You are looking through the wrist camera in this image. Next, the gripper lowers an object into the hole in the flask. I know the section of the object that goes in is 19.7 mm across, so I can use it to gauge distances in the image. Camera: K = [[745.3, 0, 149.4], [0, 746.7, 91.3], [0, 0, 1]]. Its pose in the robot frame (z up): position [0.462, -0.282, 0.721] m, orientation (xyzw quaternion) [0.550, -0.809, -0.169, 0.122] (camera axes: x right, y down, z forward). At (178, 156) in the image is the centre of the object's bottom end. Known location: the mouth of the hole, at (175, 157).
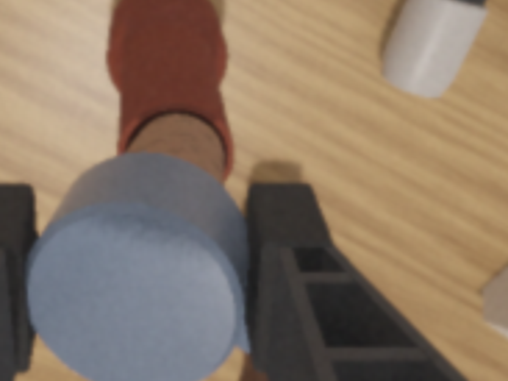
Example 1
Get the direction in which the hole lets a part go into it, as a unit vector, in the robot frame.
[0.00, 0.00, -1.00]
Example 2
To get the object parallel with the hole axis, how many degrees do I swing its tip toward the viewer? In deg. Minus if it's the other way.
5
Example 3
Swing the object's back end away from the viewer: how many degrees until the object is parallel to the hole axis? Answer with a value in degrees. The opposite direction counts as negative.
5
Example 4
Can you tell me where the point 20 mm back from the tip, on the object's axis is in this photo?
(160, 210)
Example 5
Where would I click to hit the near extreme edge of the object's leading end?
(175, 114)
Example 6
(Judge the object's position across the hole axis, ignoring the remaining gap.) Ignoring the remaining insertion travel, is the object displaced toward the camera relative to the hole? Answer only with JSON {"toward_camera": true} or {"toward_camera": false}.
{"toward_camera": true}
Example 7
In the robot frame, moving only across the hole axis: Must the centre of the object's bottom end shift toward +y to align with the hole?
Yes
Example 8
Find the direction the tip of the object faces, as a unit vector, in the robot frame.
[-0.14, -0.14, -0.98]
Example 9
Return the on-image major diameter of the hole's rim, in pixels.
105 px
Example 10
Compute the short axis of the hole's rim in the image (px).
92 px
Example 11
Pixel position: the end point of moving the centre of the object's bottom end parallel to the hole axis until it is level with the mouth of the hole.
(176, 128)
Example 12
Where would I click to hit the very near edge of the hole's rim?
(171, 109)
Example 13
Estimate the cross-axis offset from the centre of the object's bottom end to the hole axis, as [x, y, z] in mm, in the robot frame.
[-5.8, 2.2, 0.0]
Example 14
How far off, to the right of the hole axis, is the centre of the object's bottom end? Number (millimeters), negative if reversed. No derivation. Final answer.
0.6
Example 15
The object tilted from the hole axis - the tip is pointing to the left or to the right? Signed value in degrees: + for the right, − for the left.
10
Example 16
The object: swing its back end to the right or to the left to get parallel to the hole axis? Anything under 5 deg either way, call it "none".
Right
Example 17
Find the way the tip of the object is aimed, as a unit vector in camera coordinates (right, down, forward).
[0.17, -0.33, 0.93]
